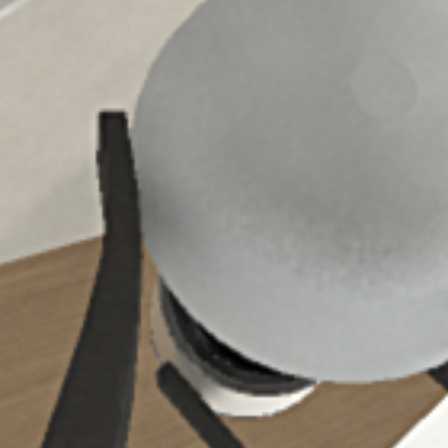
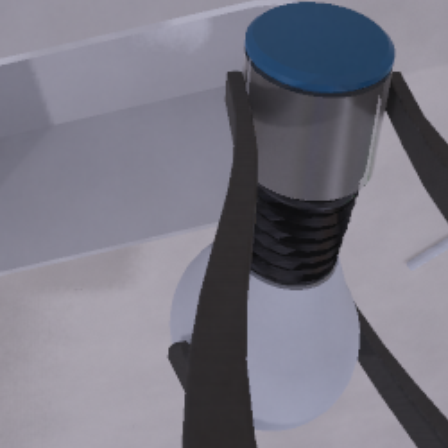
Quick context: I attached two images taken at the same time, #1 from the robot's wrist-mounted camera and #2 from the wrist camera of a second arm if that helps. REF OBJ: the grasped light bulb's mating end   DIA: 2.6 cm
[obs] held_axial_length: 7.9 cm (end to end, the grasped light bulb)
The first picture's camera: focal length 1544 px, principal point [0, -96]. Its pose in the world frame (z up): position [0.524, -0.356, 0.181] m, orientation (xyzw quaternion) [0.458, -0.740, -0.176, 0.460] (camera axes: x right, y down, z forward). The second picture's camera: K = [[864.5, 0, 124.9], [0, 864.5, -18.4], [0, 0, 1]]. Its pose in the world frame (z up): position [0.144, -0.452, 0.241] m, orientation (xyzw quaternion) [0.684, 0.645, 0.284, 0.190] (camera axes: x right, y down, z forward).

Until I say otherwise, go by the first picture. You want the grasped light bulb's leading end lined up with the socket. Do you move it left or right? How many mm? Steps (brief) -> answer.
Leading end at [263, 288], socket at [260, 290]
Gap along the axis ≈ 2.9 mm
Pushed straight in, it lands at [261, 292]
Its miss has a component of 0.6 px right
Scale that way ≈ 6.78 px/mm
Offset = 0.6 / 6.78 = 0.1 mm
Answer: 0.1 mm left
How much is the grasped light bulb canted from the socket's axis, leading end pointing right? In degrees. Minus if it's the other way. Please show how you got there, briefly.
Leading end at [263, 288]
50 mm back along its center line: [328, 180]
If it were straight, that would be at [310, 211]
The difference has a component of 20.6 px right
At about 8.57 px/mm, that's 20.6 / 8.57 = 2.4 mm
Its tail end leans asin(2.4 / 50) = 3° that way, so its leading end points left
Answer: -3
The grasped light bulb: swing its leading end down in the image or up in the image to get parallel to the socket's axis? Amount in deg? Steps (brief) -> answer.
Leading end at [263, 288]
50 mm back along its center line: [328, 180]
If it were straight, that would be at [310, 211]
The difference has a component of 31.6 px up in the image
At about 8.45 px/mm, that's 31.6 / 8.45 = 3.7 mm
Its tail end leans asin(3.7 / 50) = 4° that way, so its leading end points down in the image
Answer: 4° up
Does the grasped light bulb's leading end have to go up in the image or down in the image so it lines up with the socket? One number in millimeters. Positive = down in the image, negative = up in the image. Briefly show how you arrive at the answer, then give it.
Leading end at [263, 288], socket at [260, 290]
Gap along the axis ≈ 2.9 mm
Pushed straight in, it lands at [261, 292]
Its miss has a component of 1.8 px down in the image
Scale that way ≈ 6.86 px/mm
Offset = 1.8 / 6.86 = 0.3 mm
Answer: -0.3
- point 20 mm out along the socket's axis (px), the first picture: [276, 264]
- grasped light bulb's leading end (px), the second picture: [304, 164]
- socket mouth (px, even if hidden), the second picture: [304, 153]
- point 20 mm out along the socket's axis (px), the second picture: [296, 219]
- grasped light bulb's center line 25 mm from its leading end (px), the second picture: [284, 242]
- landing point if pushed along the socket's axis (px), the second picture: [305, 154]
